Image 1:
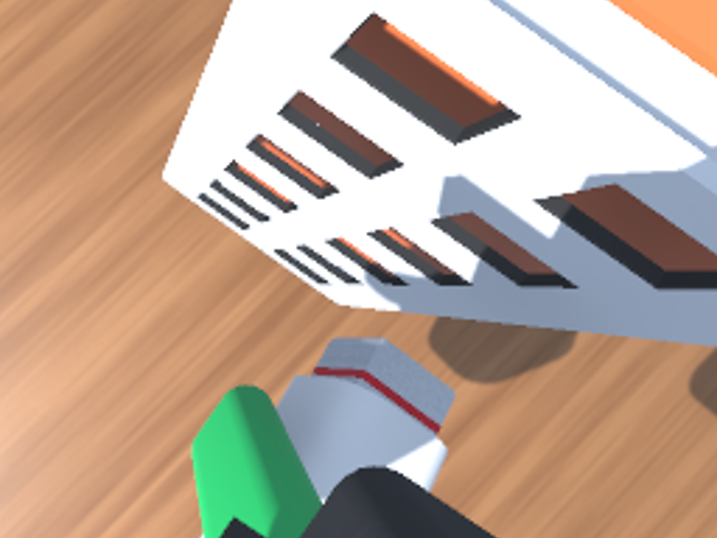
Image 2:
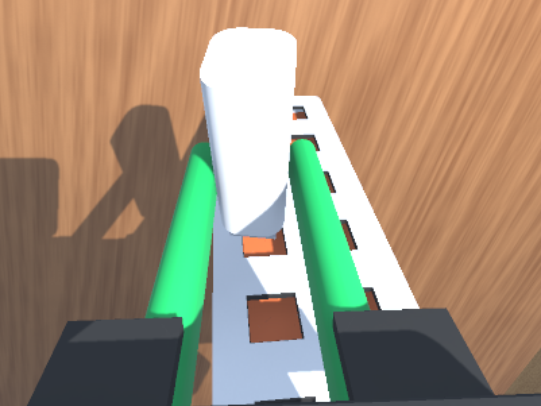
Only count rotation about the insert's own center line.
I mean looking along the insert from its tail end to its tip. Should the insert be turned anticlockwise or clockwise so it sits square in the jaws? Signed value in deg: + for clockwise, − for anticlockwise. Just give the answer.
-7
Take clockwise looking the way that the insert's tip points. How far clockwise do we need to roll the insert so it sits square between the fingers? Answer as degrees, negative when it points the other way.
-7
